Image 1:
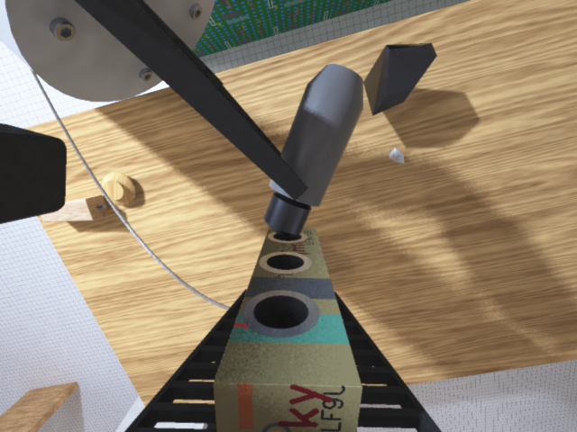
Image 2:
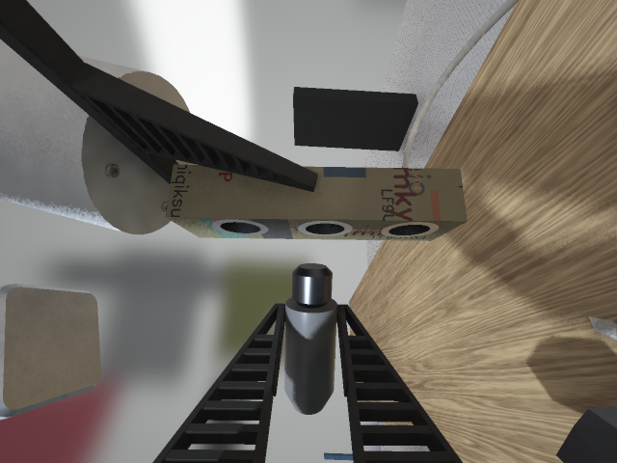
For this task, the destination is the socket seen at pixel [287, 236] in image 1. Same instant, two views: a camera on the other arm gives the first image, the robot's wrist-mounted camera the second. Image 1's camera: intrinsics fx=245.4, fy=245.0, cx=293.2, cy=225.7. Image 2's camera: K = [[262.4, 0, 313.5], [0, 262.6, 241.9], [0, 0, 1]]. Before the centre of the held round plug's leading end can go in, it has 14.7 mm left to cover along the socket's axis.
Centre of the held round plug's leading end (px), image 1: (280, 229)
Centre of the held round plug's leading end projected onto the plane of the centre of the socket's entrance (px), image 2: (313, 227)
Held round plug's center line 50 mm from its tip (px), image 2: (308, 392)
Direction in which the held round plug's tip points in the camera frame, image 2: [0.03, -0.99, -0.12]
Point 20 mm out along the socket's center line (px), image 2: (412, 282)
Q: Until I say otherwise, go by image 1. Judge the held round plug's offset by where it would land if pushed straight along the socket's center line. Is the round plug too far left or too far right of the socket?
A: left
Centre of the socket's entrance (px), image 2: (408, 230)
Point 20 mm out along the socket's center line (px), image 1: (288, 199)
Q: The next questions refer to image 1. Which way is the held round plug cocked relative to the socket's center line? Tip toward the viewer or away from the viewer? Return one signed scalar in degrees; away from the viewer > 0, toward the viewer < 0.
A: +2
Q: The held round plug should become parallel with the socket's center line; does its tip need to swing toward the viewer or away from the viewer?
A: Toward
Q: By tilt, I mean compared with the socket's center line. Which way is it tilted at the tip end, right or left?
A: left
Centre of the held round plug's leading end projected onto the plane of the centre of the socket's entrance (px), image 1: (279, 266)
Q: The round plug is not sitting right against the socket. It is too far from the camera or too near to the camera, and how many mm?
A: Too near to the camera, by 37.1 mm.
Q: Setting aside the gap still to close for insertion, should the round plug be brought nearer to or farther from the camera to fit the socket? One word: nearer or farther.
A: farther
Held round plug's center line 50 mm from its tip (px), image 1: (338, 89)
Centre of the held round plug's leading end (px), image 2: (312, 266)
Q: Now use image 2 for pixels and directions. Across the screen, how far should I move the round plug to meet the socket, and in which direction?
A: 36.1 mm to the right
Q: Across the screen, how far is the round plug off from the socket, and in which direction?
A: 36.1 mm to the left
